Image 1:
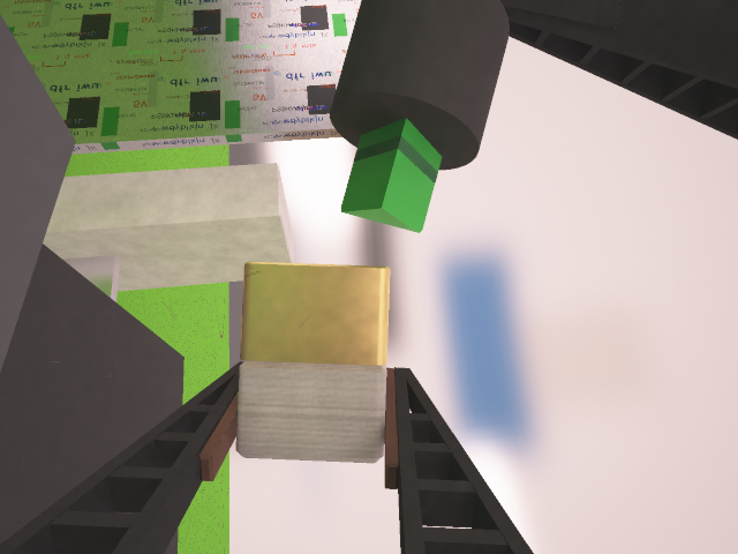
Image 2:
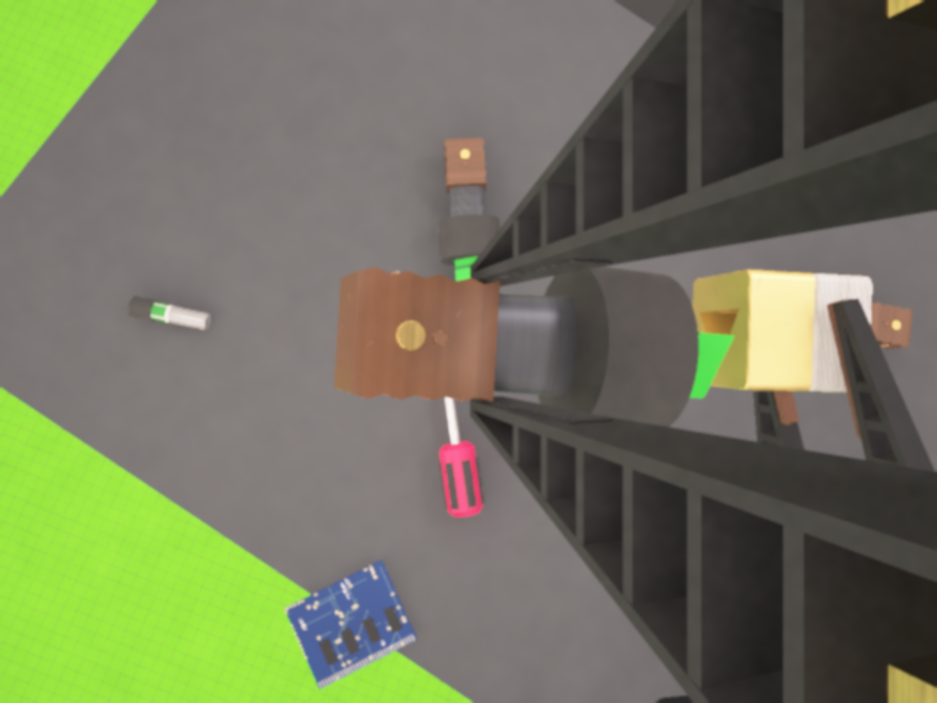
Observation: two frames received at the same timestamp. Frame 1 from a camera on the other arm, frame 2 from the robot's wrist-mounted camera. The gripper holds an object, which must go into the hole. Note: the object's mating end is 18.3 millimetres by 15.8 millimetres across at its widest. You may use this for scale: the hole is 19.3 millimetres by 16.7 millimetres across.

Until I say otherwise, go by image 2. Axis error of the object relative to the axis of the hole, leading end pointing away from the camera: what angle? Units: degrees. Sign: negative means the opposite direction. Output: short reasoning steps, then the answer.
If it were straight, the object would be seen about 59° from end-on
It's seen about 46° from end-on
Its back end leans 59 - 46 = 13° toward the camera, so its leading end points away from the camera
Final answer: +13
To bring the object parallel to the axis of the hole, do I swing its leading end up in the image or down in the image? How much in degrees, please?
Up, 2°
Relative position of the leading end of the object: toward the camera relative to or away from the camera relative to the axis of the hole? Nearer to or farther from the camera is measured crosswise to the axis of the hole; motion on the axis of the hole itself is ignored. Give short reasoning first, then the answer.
Image 2: leading end at (706, 356), hole at (717, 330)
Image 1: leading end at (380, 218), hole at (324, 268)
Let g be the gap along the axis, d the offset away from image 2's camera, and s the offset downward in image 2
s ≈ 7.0 mm
In image 2 it looks 2.3 mm out along the axis: 0.85 g + 0.53 d - 0.01 s = 2.3
In image 1 it looks 11.0 mm across the axis (right is positive): -0.99 d - 0.13 s = 11.0
Solving: g = 10.3 mm, d = -12.0 mm
Final answer: Toward
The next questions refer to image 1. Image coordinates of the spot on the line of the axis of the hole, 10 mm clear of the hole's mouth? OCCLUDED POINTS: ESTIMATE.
(326, 223)
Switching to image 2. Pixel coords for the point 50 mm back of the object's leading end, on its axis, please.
(535, 345)
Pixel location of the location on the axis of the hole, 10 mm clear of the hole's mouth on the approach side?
(684, 329)
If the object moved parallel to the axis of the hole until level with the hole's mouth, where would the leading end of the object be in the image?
(743, 357)
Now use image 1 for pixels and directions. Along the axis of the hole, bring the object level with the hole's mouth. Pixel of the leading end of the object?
(379, 268)
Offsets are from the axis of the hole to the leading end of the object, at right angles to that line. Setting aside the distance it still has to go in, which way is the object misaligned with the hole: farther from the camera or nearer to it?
Nearer
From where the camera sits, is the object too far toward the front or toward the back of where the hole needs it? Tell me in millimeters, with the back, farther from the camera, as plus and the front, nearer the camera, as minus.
-7.9 mm
